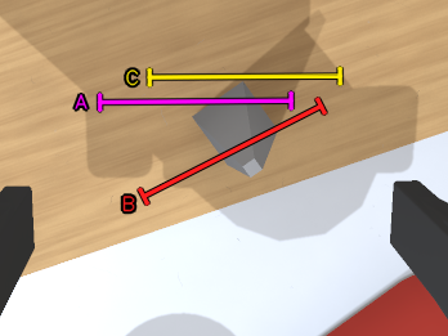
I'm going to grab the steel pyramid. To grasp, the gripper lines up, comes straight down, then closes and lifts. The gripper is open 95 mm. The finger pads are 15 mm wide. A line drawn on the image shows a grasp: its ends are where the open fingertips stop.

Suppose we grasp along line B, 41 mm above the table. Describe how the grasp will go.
It's held firmly, and lifts cleanly.
